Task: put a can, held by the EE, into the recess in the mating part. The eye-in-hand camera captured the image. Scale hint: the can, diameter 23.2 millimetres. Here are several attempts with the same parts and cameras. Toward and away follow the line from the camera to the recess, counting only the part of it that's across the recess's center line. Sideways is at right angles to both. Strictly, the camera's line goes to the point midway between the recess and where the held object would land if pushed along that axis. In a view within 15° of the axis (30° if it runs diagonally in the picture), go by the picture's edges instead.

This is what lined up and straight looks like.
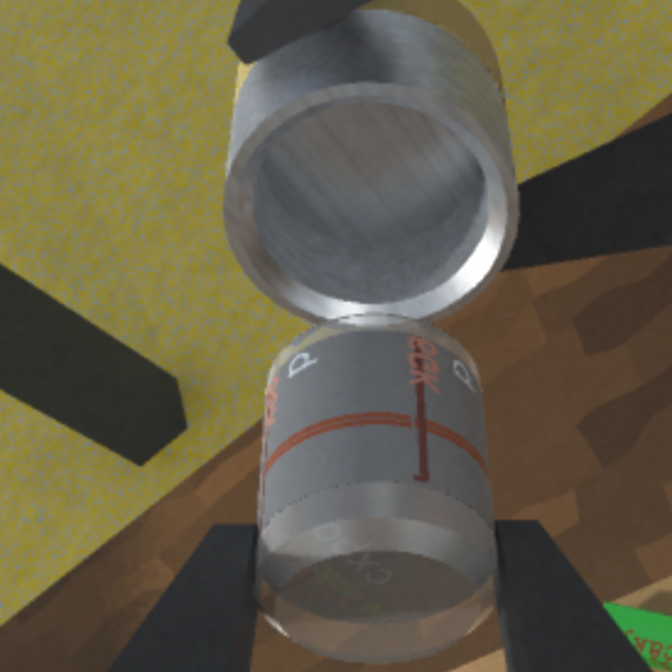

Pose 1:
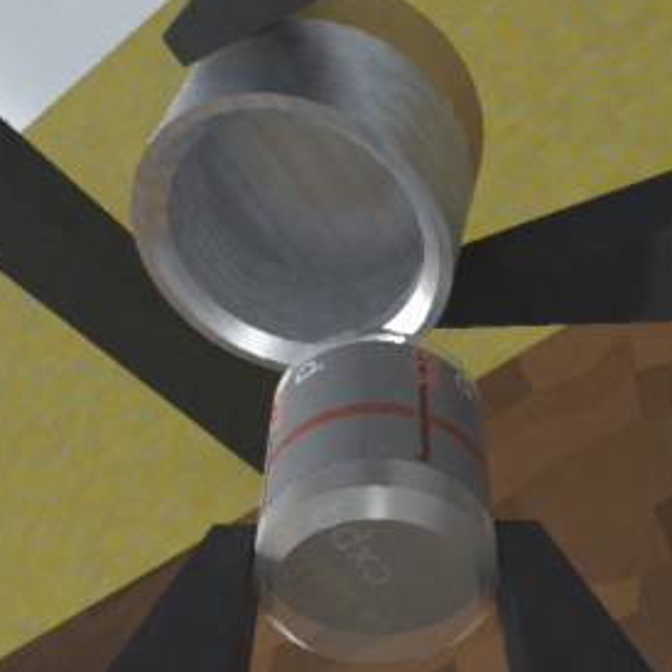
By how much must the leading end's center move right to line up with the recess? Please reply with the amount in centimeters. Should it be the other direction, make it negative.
-1.5

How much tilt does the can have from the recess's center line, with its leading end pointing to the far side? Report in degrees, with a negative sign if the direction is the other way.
11.4
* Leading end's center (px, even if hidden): (378, 408)
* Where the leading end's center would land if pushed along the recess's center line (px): (396, 341)
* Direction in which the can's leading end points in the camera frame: [-0.02, -0.69, 0.73]
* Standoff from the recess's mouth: 1.2 cm

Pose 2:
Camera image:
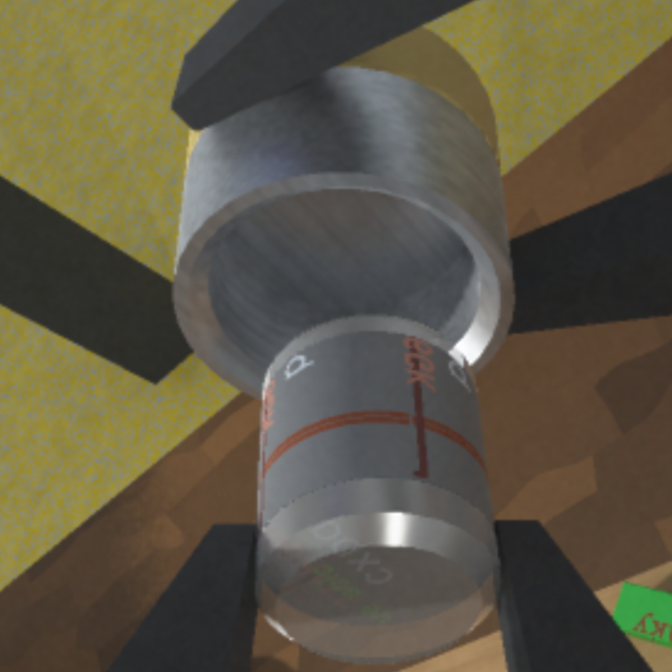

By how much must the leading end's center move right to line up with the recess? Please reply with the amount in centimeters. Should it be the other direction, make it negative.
-0.3

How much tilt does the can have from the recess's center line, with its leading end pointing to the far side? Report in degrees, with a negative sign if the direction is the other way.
6.8
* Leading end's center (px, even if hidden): (369, 386)
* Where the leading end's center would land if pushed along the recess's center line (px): (369, 343)
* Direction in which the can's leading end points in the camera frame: [-0.06, -0.80, 0.60]
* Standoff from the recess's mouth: 0.6 cm

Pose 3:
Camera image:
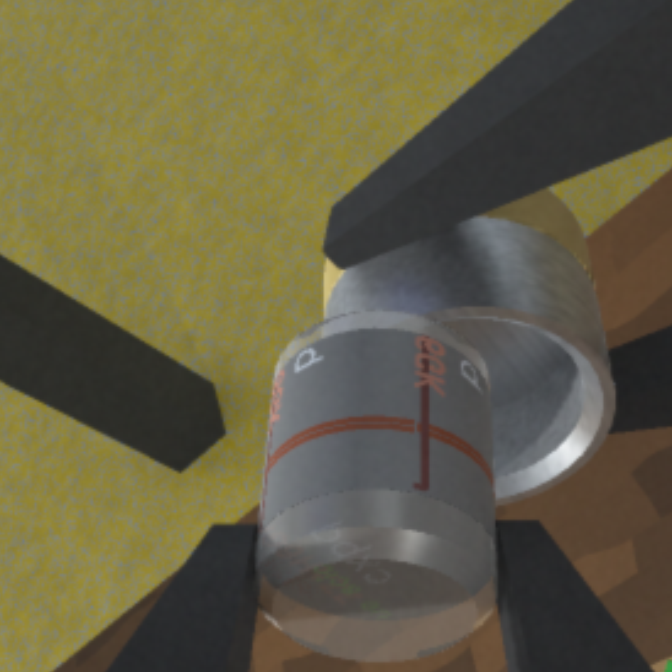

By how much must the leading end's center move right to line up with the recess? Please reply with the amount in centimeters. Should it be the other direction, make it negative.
1.0

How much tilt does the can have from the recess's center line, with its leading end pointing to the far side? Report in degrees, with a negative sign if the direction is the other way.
-2.2
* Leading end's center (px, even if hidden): (382, 375)
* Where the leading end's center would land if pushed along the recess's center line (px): (381, 324)
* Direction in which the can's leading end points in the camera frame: [0.01, -0.84, 0.54]
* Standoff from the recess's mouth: 0.8 cm

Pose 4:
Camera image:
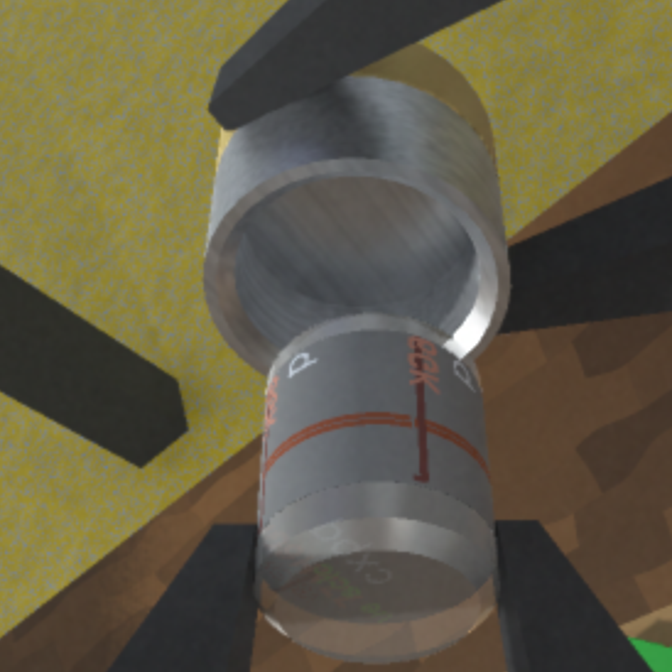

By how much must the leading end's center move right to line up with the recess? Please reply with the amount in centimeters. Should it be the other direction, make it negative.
-0.2

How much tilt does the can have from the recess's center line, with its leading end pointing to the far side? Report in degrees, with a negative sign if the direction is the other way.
0.1
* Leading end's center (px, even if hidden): (374, 382)
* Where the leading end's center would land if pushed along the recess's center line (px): (373, 279)
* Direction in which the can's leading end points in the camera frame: [-0.03, -0.81, 0.58]
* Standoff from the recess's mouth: 1.7 cm

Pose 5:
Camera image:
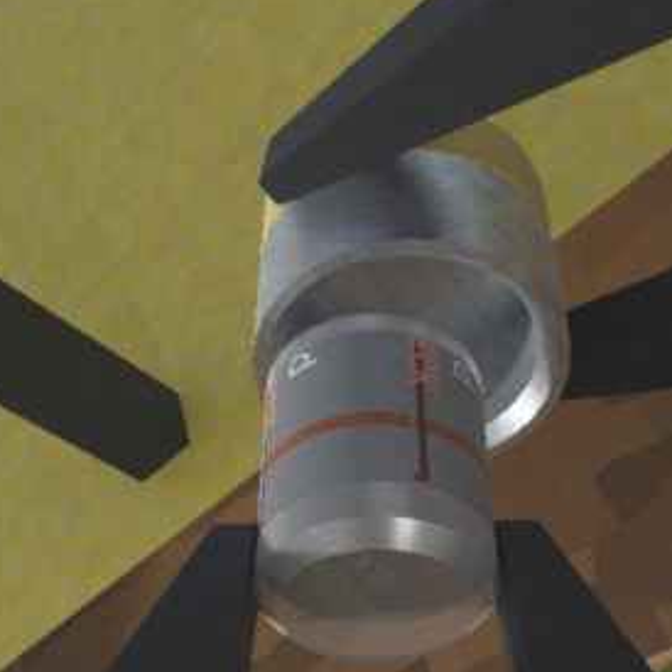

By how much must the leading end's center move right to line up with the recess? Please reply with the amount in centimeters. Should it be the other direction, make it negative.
0.4

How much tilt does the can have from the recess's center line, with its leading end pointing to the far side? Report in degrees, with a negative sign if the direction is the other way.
0.0
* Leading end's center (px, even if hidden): (374, 383)
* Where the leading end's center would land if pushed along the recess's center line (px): (373, 343)
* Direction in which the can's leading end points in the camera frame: [-0.03, -0.81, 0.59]
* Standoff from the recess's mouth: 0.6 cm

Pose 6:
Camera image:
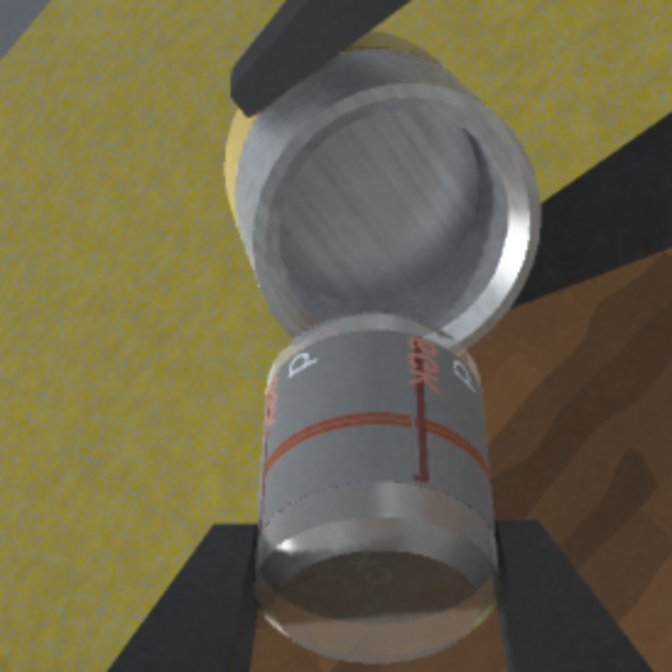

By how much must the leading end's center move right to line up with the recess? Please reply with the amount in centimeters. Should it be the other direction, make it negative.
1.1

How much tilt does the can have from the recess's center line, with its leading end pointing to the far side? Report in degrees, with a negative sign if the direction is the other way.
-8.6
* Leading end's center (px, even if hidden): (374, 382)
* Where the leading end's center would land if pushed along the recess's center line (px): (331, 294)
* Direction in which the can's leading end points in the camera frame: [-0.03, -0.81, 0.58]
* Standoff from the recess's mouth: 2.3 cm

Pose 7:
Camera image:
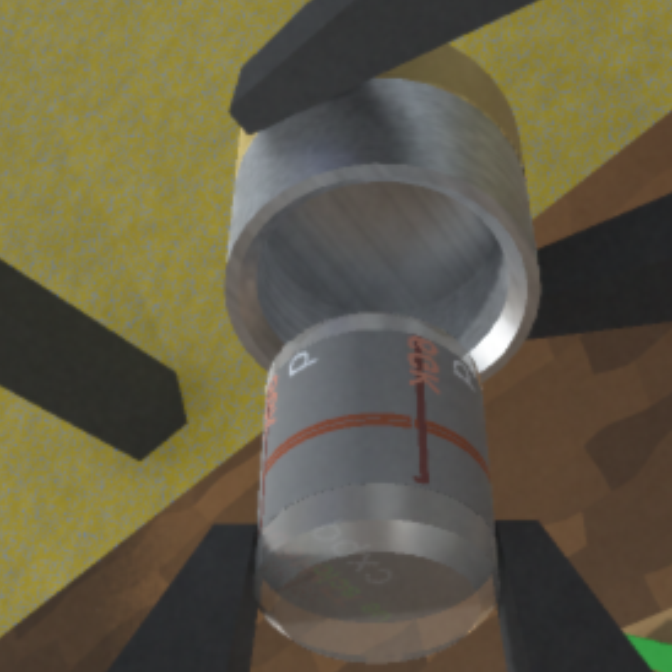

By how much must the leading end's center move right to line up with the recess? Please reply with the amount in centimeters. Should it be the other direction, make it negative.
0.1

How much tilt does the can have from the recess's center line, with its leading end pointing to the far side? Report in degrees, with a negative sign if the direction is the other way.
0.0
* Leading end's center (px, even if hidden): (374, 381)
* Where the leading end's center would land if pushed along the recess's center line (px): (373, 298)
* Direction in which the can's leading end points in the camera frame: [-0.03, -0.82, 0.57]
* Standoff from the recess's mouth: 1.3 cm
